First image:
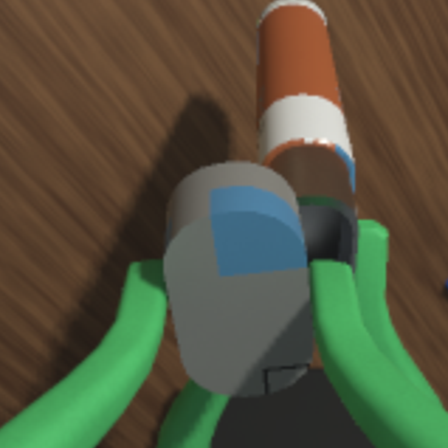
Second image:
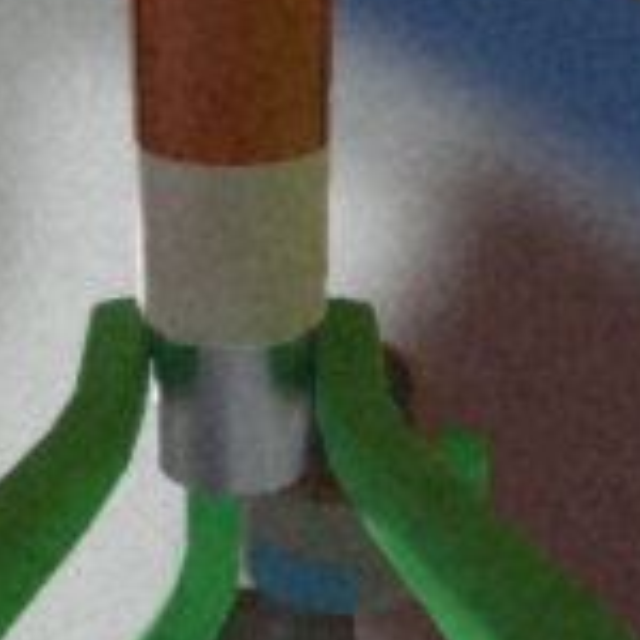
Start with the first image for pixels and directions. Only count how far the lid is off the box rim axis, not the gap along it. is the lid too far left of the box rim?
yes

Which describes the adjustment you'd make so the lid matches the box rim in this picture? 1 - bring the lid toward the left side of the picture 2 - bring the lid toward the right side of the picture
2

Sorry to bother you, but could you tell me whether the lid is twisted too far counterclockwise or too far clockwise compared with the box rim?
Counterclockwise

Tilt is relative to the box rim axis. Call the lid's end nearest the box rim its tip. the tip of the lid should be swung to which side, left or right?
right

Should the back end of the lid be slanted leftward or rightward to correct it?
It should be slanted leftward.

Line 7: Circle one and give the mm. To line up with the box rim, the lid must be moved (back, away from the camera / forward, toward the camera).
Back, away from the camera, 8.1 mm

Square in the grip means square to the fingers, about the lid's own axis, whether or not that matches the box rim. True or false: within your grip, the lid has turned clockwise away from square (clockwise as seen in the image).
False
